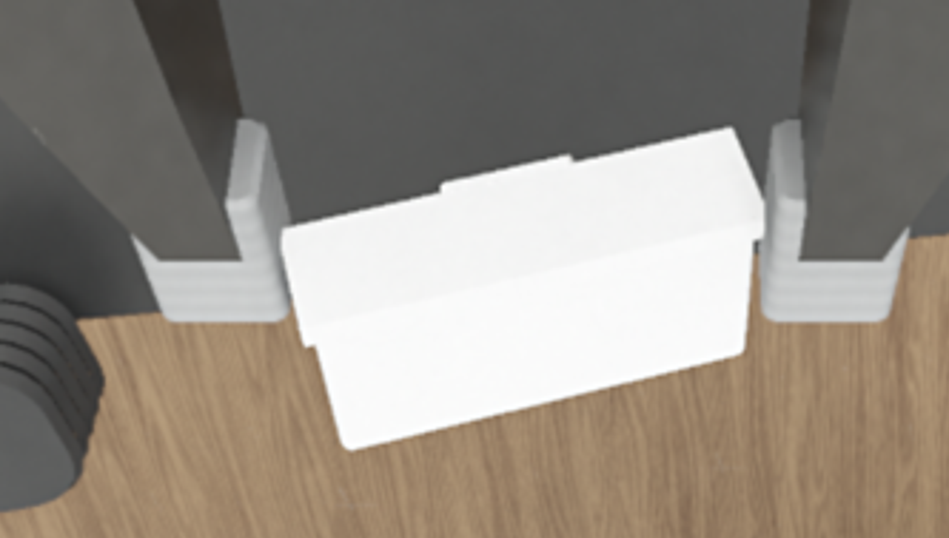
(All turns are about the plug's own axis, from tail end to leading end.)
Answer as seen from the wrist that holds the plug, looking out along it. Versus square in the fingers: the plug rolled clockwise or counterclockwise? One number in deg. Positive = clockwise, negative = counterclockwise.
-16

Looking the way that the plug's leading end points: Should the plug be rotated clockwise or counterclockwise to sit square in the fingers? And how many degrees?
16° clockwise
